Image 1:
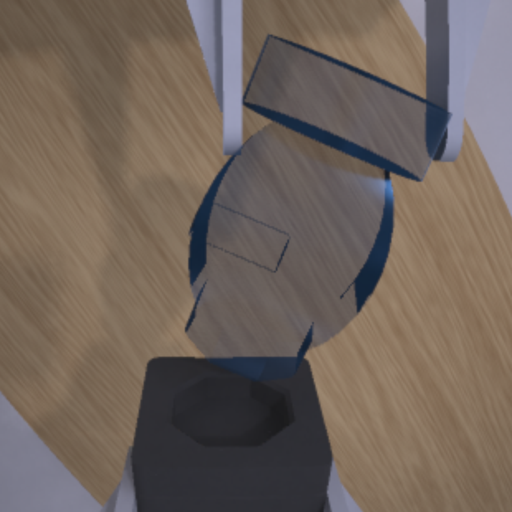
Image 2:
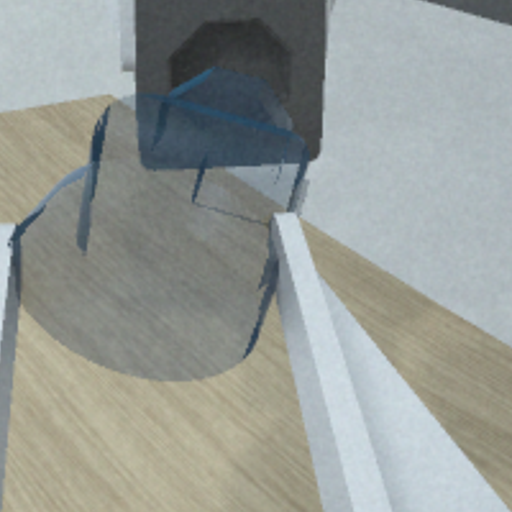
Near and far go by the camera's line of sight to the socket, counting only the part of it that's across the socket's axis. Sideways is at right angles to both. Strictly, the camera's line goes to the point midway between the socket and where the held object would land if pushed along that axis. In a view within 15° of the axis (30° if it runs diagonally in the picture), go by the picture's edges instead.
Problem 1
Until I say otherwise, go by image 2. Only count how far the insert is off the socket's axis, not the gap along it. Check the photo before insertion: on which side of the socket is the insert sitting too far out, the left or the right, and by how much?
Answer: The left, 3.7 mm
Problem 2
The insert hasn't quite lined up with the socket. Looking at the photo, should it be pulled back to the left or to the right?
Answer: It should be pulled back to the right.
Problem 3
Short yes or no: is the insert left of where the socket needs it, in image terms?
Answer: Yes
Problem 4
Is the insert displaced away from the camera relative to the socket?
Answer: Yes
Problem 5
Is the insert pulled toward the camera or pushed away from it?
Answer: pushed
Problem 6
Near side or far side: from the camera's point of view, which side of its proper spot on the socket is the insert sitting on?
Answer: Far side
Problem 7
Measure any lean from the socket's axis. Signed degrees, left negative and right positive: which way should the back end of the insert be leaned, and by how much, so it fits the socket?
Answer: +19°
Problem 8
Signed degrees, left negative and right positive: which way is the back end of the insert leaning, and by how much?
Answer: -19°
